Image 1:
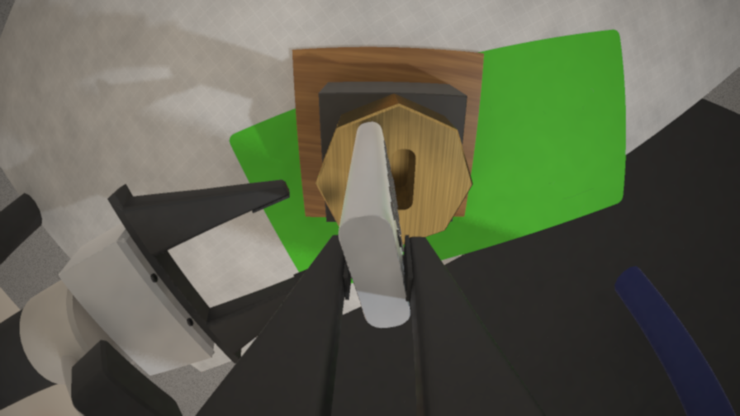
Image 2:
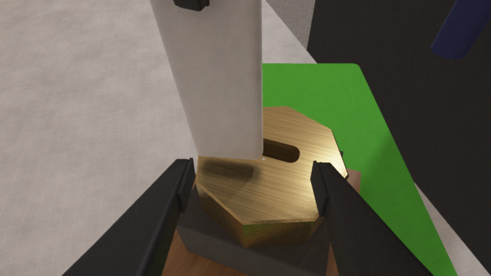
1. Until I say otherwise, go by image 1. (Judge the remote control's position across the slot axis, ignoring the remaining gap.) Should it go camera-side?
No.
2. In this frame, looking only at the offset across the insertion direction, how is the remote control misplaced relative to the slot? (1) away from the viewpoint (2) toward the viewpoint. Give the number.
2
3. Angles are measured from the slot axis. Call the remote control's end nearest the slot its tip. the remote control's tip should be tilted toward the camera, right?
yes
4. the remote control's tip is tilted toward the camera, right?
no
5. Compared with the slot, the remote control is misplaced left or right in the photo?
Left
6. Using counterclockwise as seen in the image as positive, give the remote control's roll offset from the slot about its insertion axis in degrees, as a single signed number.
13
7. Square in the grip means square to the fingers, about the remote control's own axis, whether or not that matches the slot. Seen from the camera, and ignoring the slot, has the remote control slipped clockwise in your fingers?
No
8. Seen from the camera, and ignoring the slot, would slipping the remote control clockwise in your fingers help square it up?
Yes
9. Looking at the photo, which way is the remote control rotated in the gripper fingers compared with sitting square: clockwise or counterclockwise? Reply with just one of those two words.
counterclockwise
